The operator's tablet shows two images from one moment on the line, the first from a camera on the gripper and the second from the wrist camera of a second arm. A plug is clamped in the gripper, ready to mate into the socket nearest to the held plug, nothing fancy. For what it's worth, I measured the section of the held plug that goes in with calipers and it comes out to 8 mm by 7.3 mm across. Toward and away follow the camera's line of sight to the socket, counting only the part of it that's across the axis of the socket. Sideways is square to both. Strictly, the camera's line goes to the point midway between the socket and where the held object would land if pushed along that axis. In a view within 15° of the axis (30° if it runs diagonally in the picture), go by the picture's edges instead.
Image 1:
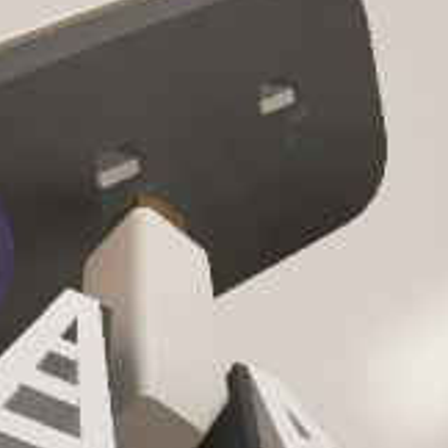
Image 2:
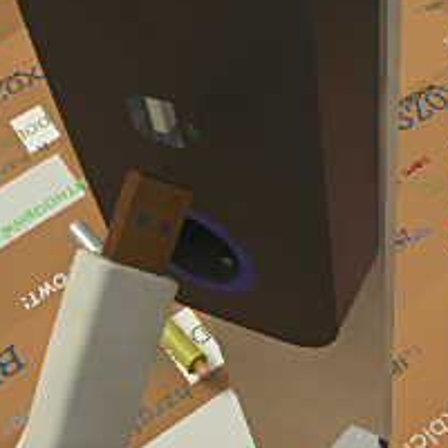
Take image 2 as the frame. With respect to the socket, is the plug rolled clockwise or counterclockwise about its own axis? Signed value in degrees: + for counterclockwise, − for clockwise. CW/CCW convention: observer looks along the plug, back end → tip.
36
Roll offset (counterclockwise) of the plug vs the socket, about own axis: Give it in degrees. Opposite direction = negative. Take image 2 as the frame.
36
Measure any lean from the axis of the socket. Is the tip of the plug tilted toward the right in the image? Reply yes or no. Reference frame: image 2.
no
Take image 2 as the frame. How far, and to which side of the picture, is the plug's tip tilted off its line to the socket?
17° to the left
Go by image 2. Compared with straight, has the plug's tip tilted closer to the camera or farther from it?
Closer to the camera.
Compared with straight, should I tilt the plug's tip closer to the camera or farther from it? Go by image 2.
Farther from the camera.
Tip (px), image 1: x=145, y=223
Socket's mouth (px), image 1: x=122, y=174
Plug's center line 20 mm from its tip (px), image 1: x=146, y=290
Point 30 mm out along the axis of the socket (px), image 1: x=252, y=223
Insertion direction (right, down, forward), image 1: [-0.53, -0.20, 0.83]
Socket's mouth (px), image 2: x=153, y=119
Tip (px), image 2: x=157, y=178
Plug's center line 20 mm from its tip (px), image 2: x=110, y=321
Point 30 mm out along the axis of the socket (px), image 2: x=29, y=289
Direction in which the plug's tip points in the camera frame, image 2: [0.33, -0.94, -0.04]
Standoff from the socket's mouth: 7.6 mm
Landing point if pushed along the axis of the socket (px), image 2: x=186, y=139
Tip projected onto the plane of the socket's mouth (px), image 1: x=117, y=210
